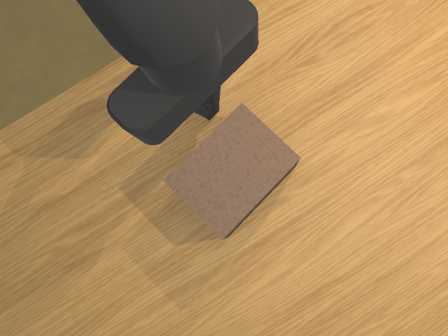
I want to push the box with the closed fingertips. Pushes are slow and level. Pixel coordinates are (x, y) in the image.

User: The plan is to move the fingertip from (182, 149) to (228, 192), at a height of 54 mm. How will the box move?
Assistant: It slides, and turns counterclockwise by about 20° (seen from above).
